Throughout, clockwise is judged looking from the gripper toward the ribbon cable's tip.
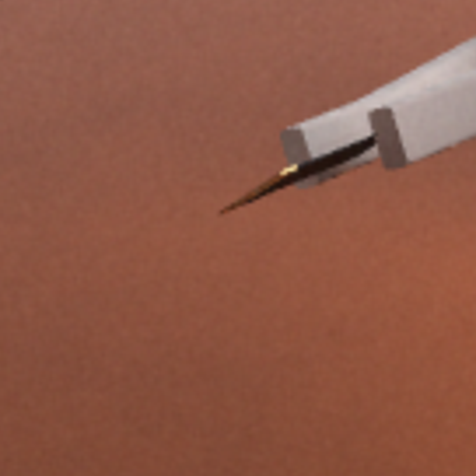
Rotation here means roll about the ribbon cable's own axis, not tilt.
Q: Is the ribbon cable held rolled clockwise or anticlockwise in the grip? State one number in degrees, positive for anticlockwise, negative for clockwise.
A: -15
